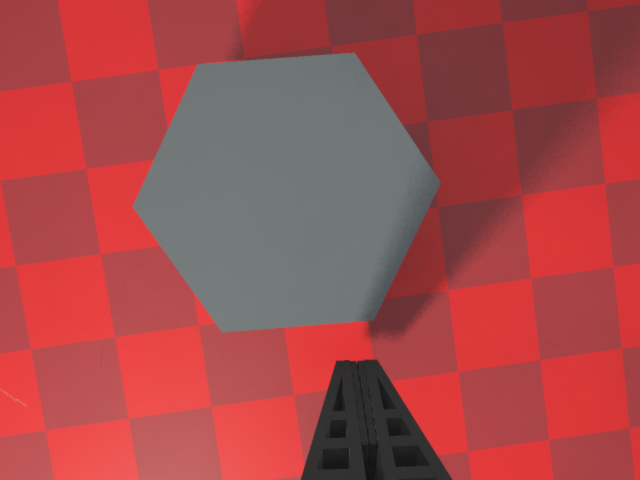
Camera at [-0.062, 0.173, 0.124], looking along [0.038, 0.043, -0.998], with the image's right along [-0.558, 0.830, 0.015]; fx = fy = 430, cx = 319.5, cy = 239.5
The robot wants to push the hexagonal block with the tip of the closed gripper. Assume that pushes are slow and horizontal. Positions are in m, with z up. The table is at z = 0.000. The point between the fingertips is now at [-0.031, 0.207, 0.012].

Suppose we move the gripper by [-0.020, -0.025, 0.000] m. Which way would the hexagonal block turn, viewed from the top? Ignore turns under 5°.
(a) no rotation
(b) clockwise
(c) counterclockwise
a
